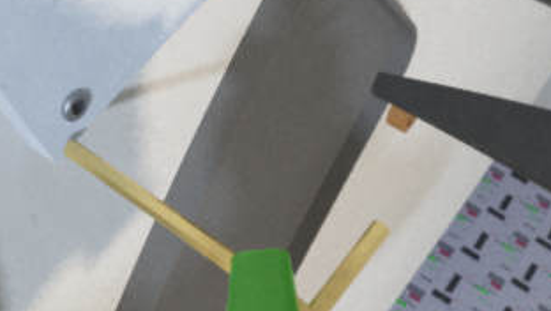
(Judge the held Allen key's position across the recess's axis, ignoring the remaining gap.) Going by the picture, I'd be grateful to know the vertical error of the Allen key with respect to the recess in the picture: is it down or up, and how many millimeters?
Down, 7.4 mm
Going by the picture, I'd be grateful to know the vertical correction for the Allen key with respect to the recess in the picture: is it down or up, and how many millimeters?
Up, 7.4 mm
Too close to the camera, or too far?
Too far.
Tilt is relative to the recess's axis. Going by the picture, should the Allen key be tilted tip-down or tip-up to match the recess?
tip-down
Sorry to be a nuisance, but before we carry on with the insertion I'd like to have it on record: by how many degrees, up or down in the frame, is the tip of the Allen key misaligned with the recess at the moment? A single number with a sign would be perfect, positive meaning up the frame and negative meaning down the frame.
+2°
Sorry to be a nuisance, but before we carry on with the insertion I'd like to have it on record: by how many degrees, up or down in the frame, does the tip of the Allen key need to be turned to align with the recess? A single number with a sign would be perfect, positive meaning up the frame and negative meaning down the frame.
-2°
